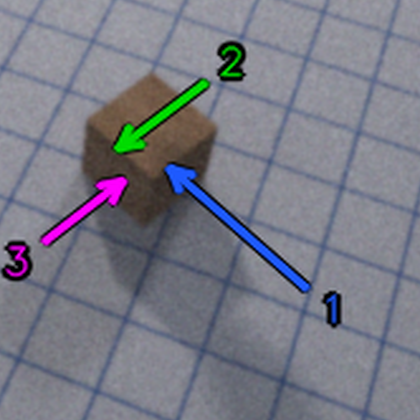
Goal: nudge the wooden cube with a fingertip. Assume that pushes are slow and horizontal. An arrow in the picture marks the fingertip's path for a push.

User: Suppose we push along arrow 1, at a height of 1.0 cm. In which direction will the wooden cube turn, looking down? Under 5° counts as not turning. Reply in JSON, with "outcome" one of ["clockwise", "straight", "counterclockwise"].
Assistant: {"outcome": "straight"}
